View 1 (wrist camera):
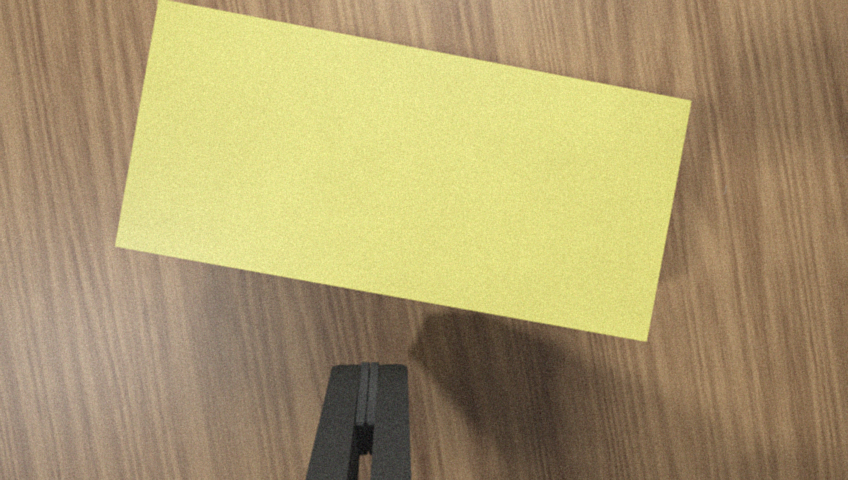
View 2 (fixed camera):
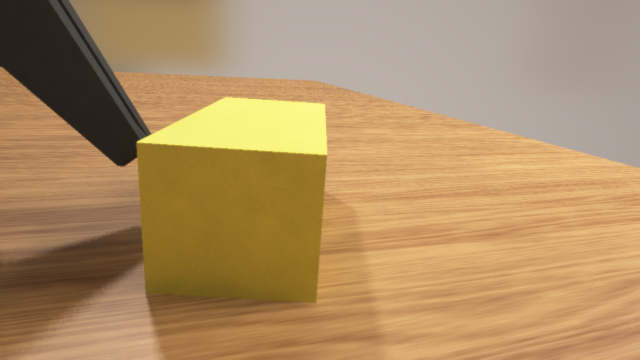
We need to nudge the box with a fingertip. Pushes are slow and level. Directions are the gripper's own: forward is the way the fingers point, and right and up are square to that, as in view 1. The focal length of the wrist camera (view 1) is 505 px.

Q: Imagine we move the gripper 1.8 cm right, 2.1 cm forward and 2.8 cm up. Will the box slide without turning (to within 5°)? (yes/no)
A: no

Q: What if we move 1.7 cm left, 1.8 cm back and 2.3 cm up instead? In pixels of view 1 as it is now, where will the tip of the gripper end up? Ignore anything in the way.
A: [265, 381]
